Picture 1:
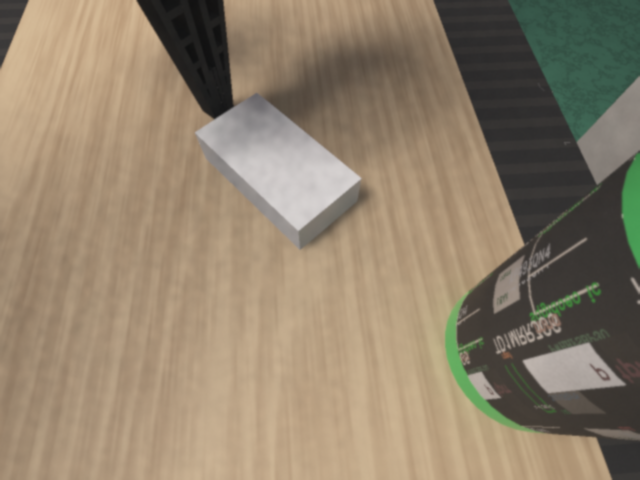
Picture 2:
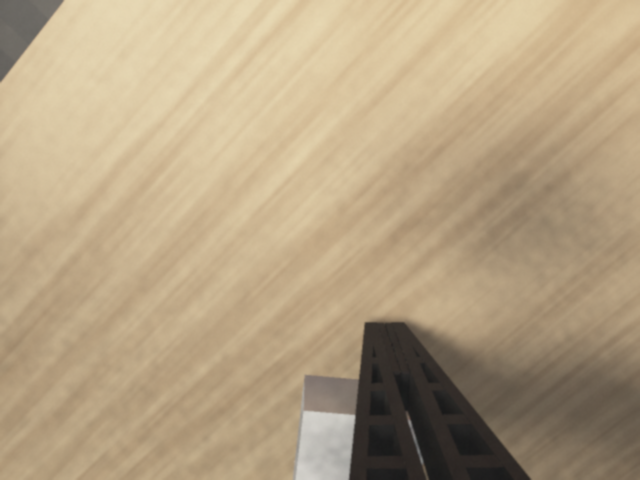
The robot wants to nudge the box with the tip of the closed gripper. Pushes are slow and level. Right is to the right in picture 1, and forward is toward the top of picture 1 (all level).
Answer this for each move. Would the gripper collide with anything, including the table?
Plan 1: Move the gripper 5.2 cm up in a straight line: No.
